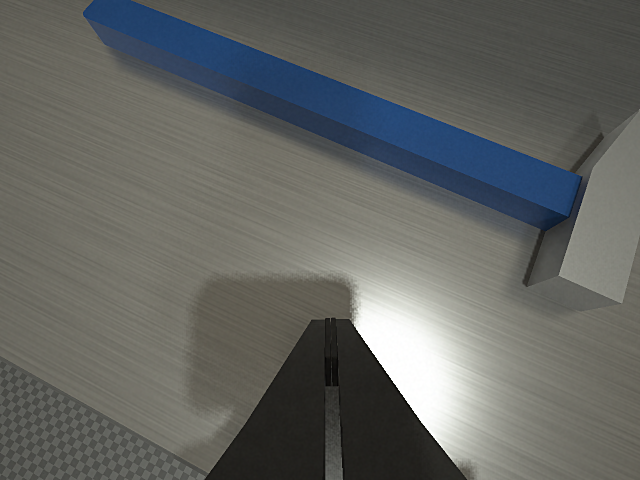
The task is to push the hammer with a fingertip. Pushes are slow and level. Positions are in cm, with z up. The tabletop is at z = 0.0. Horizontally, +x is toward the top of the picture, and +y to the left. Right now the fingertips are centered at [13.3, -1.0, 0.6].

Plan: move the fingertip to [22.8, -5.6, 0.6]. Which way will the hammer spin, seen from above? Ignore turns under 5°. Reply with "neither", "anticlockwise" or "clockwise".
clockwise
